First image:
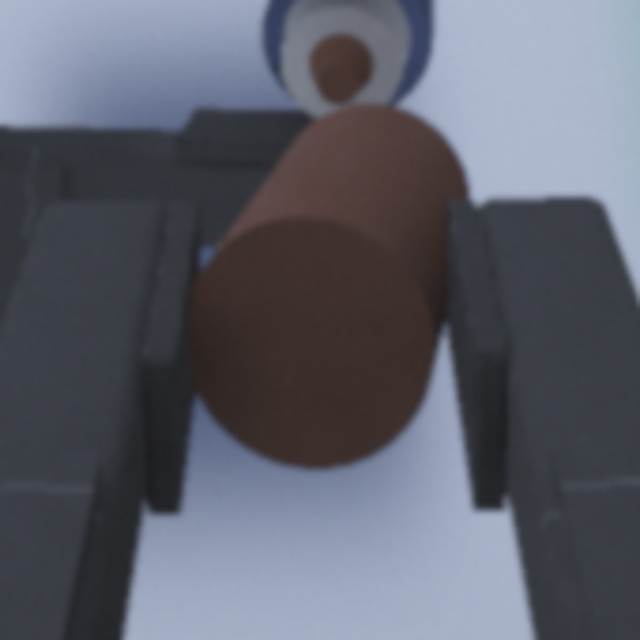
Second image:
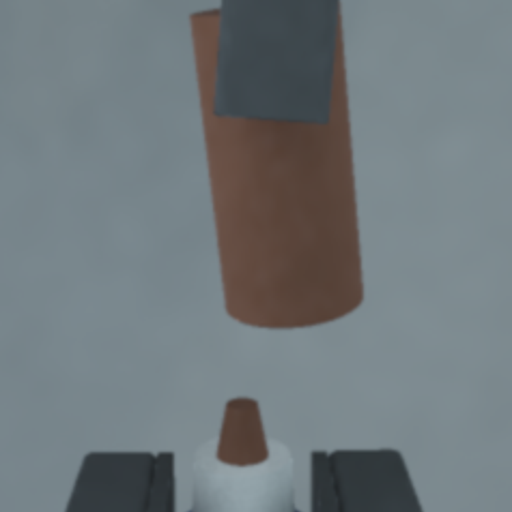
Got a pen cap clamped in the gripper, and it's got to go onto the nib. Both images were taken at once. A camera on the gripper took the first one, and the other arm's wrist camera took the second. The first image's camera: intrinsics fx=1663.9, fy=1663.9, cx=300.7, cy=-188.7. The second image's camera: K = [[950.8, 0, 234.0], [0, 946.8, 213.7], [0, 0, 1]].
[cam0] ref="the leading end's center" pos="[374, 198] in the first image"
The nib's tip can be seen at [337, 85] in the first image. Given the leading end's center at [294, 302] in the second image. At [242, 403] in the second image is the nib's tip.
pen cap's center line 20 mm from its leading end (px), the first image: [345, 261]
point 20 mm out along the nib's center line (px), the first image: [324, 150]
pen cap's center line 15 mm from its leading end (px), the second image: [283, 196]
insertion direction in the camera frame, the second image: [0.01, 0.98, 0.19]
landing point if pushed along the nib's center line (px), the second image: [294, 391]
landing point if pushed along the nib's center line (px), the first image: [379, 153]

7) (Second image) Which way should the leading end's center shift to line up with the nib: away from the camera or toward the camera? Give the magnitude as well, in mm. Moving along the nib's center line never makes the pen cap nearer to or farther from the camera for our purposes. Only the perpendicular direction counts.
toward, 5 mm

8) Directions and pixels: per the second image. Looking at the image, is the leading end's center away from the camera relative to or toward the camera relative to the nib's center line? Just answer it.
away

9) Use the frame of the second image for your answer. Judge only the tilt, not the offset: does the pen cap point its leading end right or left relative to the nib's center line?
right

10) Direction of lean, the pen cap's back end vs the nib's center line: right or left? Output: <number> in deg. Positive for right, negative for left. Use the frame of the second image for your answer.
-6

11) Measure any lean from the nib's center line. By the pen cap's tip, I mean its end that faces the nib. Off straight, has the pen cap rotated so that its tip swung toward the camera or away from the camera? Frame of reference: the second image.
Away from the camera

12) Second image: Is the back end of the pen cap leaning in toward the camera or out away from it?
toward
